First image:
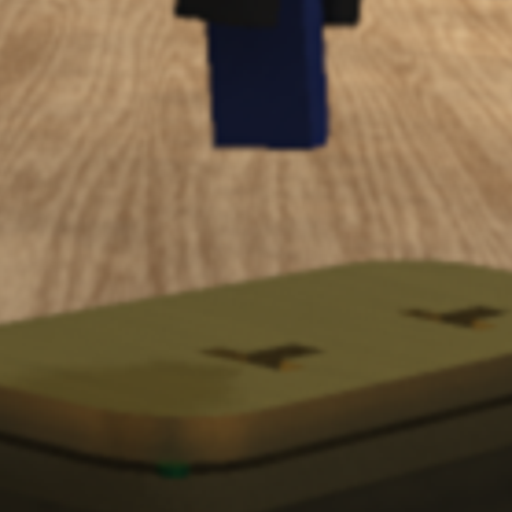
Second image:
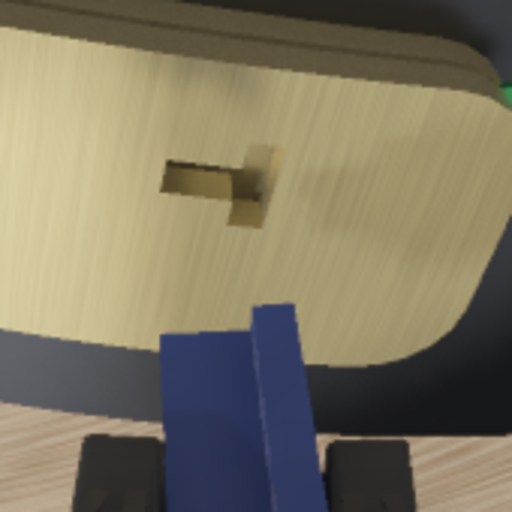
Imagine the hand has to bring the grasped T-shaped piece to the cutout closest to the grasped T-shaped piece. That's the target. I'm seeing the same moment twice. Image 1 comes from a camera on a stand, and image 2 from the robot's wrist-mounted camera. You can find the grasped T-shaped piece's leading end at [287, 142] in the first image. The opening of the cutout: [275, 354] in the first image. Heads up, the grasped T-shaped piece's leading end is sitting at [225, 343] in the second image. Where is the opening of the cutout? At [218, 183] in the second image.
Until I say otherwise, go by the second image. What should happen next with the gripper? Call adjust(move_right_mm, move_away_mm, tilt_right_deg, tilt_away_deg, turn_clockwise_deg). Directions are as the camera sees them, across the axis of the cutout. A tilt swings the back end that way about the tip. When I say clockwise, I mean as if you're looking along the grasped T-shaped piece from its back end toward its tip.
adjust(0.2, 0.1, -2, -6, 11)
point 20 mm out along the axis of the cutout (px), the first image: [281, 234]
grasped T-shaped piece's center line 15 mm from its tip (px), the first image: [281, 49]
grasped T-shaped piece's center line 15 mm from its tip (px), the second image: [234, 435]
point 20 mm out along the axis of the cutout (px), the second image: [223, 268]
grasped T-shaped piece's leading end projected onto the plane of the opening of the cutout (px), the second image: [217, 183]
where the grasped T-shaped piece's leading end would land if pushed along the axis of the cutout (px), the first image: [276, 354]
